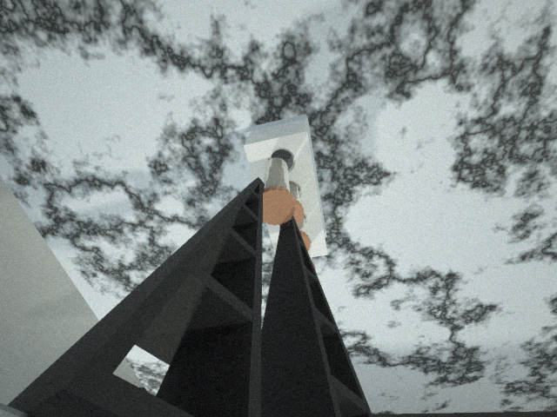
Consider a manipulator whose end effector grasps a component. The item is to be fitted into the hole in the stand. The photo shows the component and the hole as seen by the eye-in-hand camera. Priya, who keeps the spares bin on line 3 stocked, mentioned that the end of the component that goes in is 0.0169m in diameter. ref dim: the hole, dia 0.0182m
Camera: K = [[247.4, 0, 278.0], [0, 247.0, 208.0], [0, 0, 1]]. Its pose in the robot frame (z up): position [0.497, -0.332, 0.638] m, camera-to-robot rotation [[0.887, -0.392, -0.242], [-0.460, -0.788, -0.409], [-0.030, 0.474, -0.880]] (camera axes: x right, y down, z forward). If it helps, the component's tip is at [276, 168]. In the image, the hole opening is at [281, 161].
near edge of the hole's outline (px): [282, 149]
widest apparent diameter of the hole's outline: 24 px
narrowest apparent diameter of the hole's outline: 23 px
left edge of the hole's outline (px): [269, 160]
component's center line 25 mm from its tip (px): [276, 179]
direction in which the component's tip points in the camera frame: [0.00, -0.46, 0.89]
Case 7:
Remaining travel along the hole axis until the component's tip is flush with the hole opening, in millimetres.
Hard to tell at this size: about 0 to 15 mm. A closer look would help.
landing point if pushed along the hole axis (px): [276, 166]
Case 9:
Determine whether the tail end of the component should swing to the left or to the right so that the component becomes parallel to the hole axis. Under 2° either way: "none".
none
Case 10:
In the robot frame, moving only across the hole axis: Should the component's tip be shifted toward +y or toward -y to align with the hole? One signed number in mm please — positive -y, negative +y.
-1.6
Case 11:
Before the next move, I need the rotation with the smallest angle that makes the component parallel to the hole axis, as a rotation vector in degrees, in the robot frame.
[0, -2, 0]
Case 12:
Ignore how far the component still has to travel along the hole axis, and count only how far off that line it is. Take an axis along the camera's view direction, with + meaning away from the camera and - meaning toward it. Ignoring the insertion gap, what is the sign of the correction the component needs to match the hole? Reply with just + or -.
-
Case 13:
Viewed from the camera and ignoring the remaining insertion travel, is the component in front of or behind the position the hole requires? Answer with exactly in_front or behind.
behind
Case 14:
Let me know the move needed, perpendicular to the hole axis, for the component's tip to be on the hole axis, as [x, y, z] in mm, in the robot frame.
[5.1, 1.6, 0.0]
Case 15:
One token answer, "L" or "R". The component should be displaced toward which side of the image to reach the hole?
R
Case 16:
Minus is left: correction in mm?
3.5 mm
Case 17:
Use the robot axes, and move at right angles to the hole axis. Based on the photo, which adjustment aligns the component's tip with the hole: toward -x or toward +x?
+x
